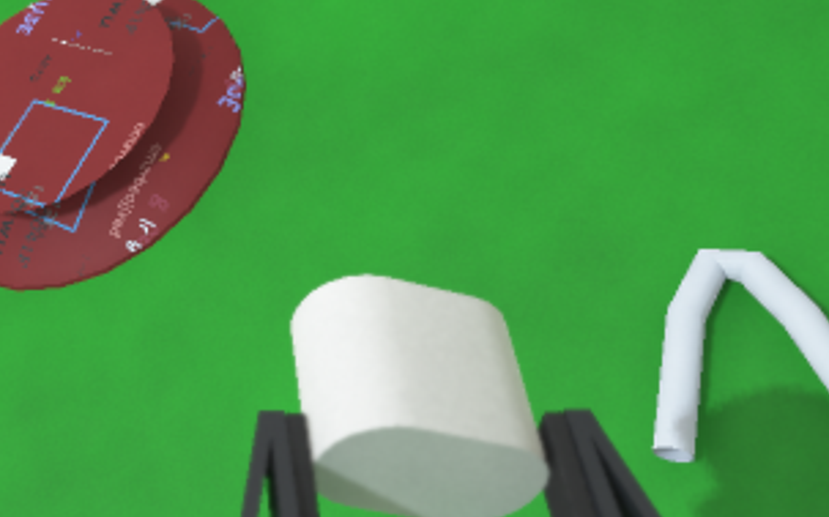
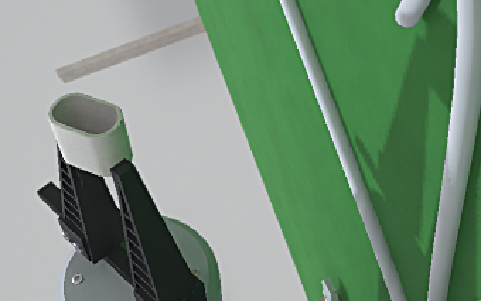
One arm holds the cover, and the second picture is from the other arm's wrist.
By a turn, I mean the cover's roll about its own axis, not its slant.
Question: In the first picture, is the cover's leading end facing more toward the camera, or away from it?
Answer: away
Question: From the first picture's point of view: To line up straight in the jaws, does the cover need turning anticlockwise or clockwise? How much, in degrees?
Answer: 19° anticlockwise
